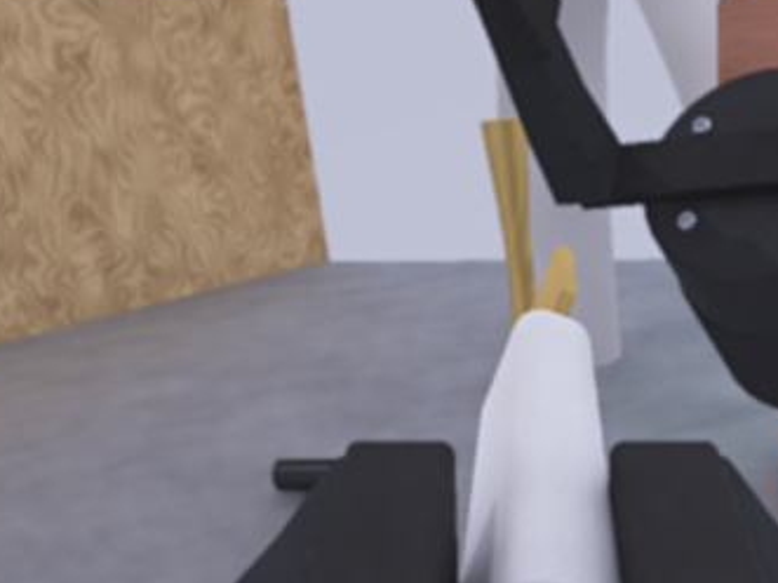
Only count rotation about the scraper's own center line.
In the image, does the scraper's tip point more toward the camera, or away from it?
away
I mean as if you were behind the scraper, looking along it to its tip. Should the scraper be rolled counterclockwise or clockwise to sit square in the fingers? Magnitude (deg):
21° counterclockwise
